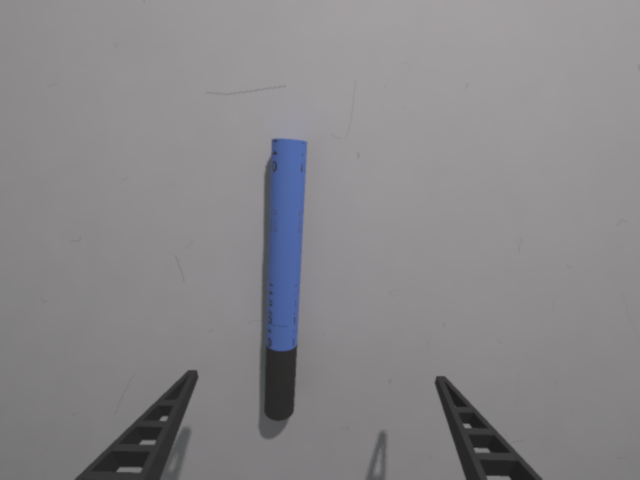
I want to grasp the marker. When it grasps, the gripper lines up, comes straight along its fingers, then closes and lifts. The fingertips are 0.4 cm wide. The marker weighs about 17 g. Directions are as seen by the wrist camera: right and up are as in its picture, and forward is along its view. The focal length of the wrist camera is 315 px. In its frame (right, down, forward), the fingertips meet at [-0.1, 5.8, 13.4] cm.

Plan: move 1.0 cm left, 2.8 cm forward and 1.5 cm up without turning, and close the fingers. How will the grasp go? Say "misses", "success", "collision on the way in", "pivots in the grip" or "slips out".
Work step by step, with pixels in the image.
Open fingertips: [198, 322] and [395, 327]
Their height above the table: 0.7 cm
Way in: clear.
The fingers overlap it by 1.0 cm from their tips.
Width at the pads: 1.5 cm
Once gripped, the pads press on it head-on.
Weight: about 17 g
Center of mass: [283, 288]
The pads can hold that.
Answer: success
